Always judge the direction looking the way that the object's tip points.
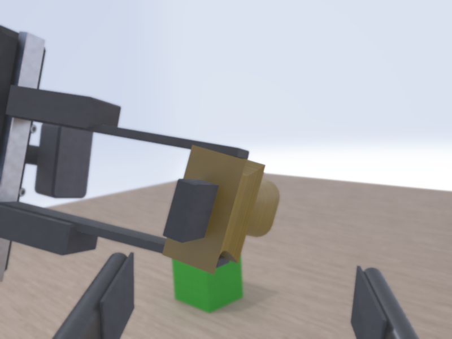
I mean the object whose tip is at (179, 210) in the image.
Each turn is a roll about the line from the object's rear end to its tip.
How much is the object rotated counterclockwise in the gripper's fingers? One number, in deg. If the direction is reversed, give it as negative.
5.6
